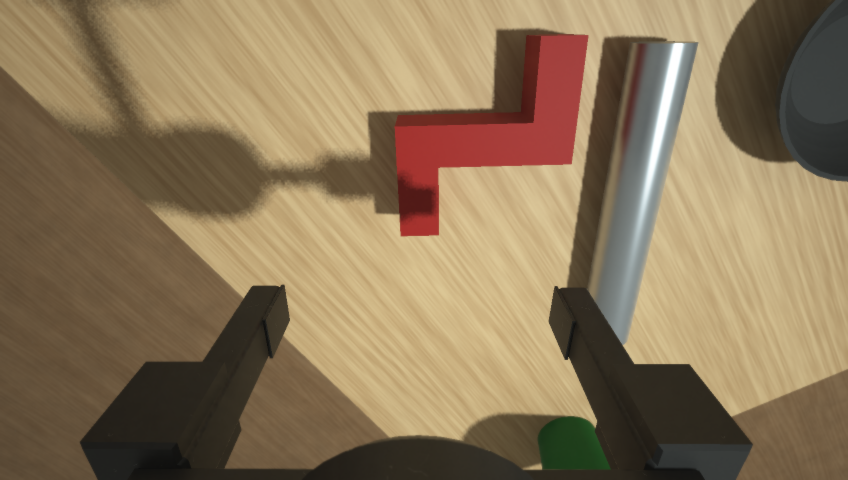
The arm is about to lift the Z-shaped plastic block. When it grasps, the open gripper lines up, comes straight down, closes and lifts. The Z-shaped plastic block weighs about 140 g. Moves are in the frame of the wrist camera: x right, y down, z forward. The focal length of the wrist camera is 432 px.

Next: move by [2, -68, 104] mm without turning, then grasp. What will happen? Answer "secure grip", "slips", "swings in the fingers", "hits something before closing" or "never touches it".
secure grip

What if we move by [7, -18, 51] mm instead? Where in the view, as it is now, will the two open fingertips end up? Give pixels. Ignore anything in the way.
[332, 253] and [535, 254]

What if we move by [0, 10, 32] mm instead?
[309, 314] and [530, 315]

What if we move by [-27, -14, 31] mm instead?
[250, 263] and [473, 264]

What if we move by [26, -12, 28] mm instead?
[364, 267] and [589, 268]

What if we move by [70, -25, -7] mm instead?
[468, 237] and [741, 240]

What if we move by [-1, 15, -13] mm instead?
[273, 350] and [559, 352]

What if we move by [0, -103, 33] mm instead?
[309, 71] and [530, 74]

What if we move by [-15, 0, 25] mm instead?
[272, 294] and [501, 295]
